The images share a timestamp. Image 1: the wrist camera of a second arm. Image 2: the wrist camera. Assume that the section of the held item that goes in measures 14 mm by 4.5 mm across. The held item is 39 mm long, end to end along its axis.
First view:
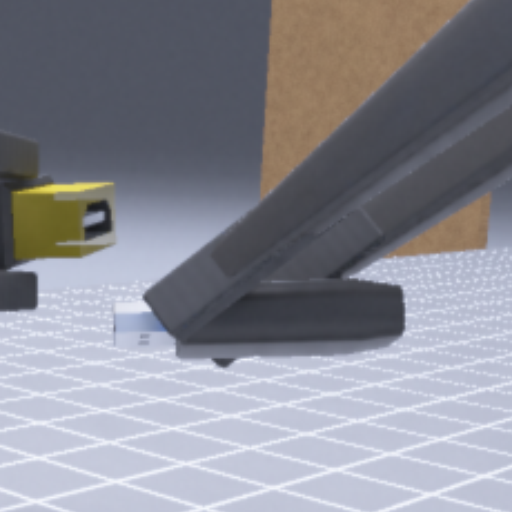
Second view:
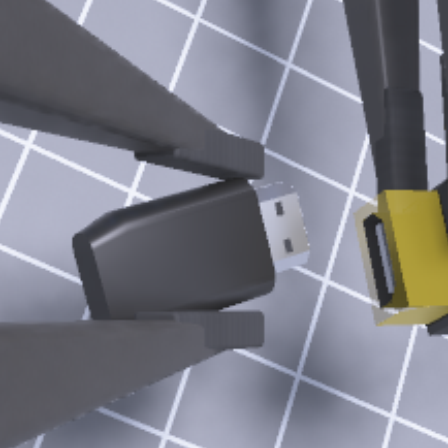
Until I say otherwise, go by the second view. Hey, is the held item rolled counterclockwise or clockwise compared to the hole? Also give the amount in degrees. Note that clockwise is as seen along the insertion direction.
clockwise, 18.8 degrees

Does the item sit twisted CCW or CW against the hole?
It sits twisted 18.8° CW.

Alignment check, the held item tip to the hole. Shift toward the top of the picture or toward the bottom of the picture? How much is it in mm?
down, 6 mm

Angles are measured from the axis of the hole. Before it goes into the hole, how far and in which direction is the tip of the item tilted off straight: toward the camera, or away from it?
5.4° away from the camera

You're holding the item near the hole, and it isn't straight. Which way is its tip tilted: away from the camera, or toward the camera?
away

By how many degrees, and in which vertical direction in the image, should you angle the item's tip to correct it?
15.0° down

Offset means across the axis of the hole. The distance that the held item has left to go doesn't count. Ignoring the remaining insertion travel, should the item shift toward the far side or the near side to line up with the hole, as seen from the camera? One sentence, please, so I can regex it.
It should shift toward the near side.

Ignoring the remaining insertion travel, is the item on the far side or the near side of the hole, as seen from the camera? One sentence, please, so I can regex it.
It is on the far side.
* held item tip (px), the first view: [113, 324]
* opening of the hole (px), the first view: [98, 219]
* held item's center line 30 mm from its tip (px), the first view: [328, 318]
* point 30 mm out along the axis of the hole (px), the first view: [301, 214]
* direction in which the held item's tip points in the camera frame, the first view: [-1.00, 0.03, 0.06]
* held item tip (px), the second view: [296, 221]
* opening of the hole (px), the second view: [380, 258]
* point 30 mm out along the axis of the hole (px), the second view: [207, 257]
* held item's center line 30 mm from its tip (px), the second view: [142, 269]
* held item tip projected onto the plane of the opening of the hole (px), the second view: [322, 222]
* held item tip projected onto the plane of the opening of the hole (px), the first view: [79, 324]

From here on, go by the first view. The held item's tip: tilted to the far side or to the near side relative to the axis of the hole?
near side

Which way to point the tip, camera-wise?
Away from the camera.
